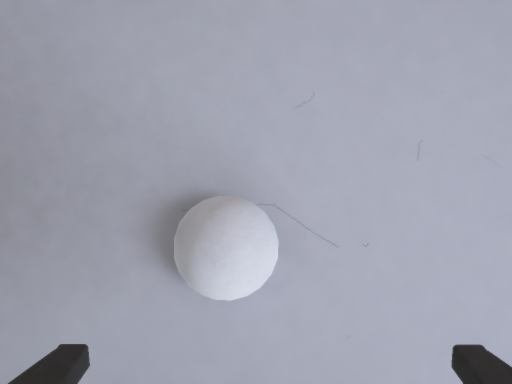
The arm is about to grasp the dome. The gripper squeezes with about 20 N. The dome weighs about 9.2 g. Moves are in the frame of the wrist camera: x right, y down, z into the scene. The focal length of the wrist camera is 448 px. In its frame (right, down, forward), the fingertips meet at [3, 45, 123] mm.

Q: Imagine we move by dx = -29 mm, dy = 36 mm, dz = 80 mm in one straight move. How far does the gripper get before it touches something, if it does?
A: About 62 mm

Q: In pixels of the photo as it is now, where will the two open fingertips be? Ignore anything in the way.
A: [90, 370] and [308, 370]

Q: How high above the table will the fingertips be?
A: -23 mm
